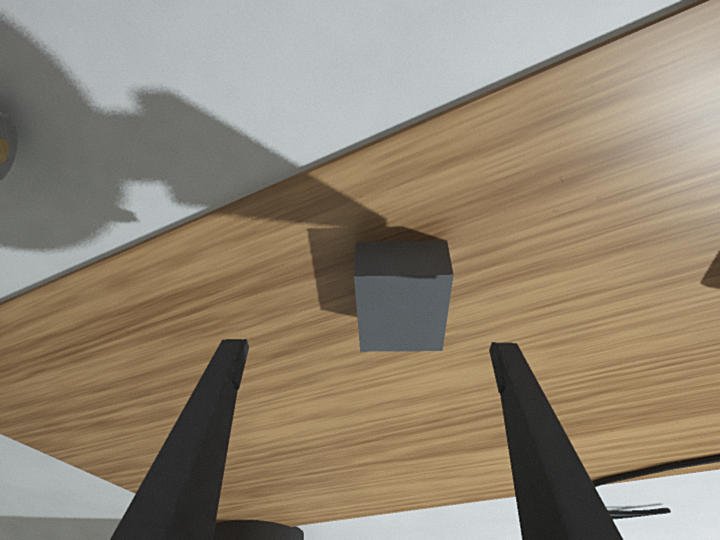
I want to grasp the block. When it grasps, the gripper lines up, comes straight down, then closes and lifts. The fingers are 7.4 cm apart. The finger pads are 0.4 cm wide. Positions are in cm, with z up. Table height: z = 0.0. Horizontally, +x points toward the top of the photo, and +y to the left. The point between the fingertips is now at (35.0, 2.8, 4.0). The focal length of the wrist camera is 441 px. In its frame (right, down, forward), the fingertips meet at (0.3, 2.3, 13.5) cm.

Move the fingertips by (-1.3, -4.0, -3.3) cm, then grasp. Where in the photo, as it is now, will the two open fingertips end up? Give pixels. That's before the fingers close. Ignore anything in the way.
(376, 294) and (572, 296)

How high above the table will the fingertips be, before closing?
0.7 cm

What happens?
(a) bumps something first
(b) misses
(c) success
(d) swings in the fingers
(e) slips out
a

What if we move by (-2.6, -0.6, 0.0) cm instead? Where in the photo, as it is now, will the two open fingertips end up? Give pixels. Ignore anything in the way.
(278, 388) and (491, 391)

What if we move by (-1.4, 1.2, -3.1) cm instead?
(238, 297) and (433, 299)

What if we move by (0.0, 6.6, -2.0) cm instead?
(68, 291) and (283, 293)

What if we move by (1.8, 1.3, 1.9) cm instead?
(166, 360) and (466, 365)

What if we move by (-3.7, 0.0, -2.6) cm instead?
(277, 344) and (459, 347)
